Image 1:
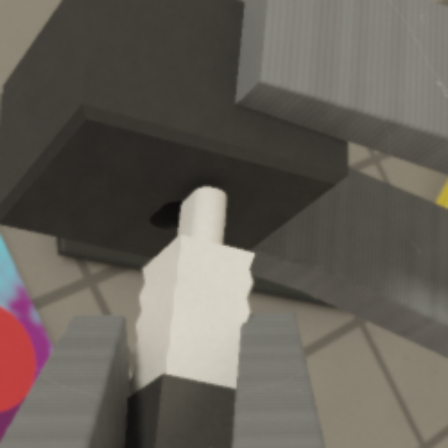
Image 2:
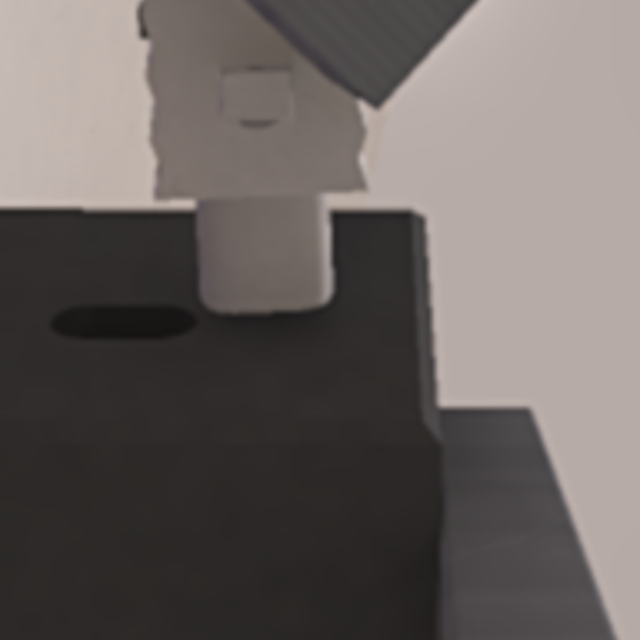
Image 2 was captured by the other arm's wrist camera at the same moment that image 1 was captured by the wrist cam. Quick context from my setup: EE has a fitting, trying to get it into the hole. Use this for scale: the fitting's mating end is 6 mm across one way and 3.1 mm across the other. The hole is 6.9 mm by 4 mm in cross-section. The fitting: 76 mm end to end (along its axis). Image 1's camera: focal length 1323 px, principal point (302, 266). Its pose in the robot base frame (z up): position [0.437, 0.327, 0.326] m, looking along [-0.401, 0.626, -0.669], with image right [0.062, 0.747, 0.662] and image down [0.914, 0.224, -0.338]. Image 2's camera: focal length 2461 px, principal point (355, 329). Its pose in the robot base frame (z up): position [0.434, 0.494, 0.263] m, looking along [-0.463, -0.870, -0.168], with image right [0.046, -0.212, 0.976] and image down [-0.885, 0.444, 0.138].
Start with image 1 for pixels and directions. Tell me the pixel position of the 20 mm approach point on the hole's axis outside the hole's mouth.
(165, 414)
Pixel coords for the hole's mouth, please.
(175, 215)
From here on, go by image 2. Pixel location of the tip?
(266, 299)
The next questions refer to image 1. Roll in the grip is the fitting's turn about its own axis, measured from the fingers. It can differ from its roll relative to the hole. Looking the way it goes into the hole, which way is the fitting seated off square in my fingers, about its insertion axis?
Clockwise
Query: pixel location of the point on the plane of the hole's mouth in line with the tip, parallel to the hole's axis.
(204, 189)
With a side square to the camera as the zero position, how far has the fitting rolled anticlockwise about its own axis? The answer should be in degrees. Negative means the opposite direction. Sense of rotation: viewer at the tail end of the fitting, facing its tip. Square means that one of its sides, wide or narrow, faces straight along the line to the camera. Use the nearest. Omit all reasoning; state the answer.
-20
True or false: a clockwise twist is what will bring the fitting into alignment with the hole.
True
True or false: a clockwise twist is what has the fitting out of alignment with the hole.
False
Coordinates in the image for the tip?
(204, 200)
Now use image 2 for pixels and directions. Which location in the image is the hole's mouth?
(123, 321)
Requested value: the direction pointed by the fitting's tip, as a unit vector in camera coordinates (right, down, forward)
[0.03, 0.93, 0.37]
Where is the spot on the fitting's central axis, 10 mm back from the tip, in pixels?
(256, 90)
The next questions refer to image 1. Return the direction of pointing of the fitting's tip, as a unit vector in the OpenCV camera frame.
[0.07, -0.92, 0.39]
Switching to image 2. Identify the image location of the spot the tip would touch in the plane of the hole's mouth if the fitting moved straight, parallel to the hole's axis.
(266, 321)
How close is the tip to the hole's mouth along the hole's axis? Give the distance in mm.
1.1 mm
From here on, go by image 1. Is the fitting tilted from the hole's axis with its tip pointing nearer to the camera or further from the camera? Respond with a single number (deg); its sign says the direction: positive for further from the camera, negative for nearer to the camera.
-1
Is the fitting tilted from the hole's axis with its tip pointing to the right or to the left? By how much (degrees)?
right, 3°
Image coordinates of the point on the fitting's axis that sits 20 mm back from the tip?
(182, 408)
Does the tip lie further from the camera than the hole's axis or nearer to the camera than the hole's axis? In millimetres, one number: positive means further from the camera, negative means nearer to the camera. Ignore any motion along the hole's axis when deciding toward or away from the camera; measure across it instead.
-6.1
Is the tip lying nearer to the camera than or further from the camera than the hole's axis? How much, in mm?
nearer, 6.1 mm
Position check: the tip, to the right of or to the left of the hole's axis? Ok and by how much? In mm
right, 2.6 mm
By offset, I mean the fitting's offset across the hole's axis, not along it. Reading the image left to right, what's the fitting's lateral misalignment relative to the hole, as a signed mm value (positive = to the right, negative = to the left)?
+2.6 mm
